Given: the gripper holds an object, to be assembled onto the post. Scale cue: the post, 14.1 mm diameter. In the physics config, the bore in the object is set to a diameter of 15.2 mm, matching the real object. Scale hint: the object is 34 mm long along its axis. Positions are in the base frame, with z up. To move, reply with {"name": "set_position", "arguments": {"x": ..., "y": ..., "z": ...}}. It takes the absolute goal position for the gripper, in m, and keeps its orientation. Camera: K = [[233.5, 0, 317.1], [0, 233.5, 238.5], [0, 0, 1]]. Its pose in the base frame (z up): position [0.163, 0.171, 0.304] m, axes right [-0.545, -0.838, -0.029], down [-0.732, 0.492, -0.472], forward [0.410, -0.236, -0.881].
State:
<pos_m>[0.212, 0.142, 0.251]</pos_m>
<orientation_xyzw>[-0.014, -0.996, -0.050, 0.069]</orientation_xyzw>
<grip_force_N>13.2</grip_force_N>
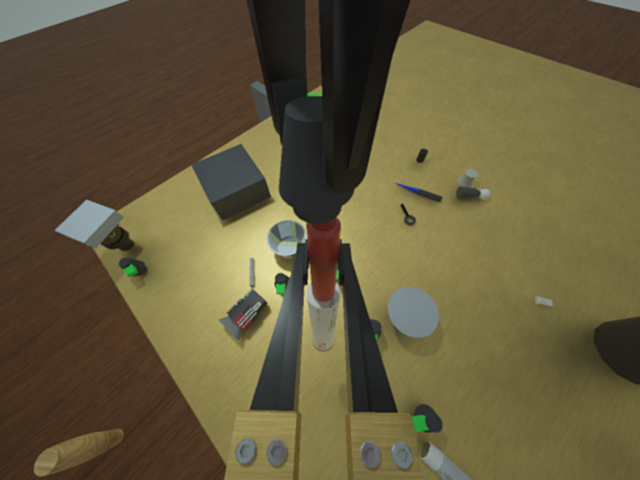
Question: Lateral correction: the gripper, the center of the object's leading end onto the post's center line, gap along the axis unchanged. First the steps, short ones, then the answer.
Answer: Now at [0.212, 0.142, 0.251]
Move by [-0.002, -0.002, 0.000]
x: 0.212 - 0.002 = 0.210
y: 0.142 - 0.002 = 0.140
z: 0.251 + 0.000 = 0.251
So: {"name": "set_position", "arguments": {"x": 0.210, "y": 0.140, "z": 0.251}}
